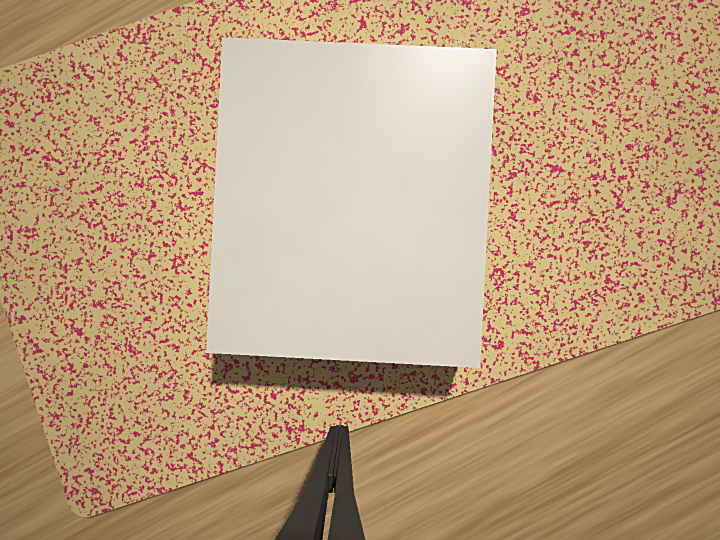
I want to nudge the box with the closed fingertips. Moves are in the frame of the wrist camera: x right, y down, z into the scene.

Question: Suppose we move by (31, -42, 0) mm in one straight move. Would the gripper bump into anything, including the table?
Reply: Yes.

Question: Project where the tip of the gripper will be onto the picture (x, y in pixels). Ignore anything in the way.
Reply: (411, 334)

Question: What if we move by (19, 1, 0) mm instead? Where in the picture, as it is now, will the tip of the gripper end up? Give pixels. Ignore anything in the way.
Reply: (383, 435)
